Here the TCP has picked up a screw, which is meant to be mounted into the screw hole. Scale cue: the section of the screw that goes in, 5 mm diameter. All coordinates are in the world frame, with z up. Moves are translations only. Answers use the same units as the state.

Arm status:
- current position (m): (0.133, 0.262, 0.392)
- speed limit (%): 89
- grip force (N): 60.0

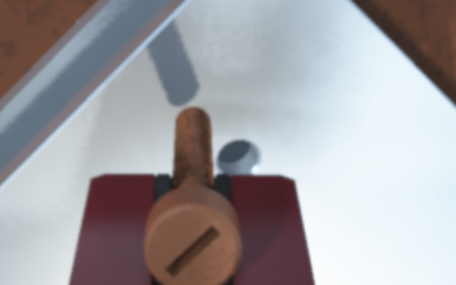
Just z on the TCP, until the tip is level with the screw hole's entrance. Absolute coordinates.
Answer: (0.133, 0.262, 0.390)
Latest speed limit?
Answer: 89%
